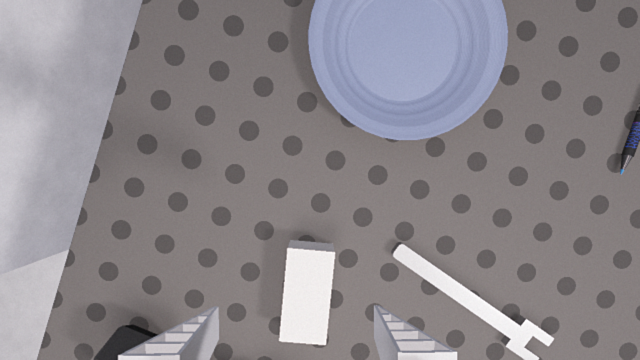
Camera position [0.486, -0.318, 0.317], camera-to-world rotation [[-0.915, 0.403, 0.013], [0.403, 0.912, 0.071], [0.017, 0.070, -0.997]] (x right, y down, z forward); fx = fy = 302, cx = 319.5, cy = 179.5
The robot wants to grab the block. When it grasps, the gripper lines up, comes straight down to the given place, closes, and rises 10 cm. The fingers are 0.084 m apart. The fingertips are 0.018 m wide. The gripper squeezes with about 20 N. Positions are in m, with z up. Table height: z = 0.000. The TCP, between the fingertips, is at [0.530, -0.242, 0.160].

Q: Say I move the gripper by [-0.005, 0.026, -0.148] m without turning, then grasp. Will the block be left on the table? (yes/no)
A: no

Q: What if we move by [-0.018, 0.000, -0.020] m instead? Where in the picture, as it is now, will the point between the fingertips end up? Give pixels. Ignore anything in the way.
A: [325, 292]

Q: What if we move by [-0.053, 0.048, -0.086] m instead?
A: [384, 292]

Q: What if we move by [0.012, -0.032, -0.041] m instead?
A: [265, 254]

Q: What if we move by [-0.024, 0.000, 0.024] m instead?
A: [341, 329]

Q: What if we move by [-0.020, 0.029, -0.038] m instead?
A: [344, 316]

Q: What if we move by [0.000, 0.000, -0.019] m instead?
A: [298, 304]

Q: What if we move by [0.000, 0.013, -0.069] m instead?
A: [309, 288]

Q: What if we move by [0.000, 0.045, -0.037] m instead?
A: [327, 351]
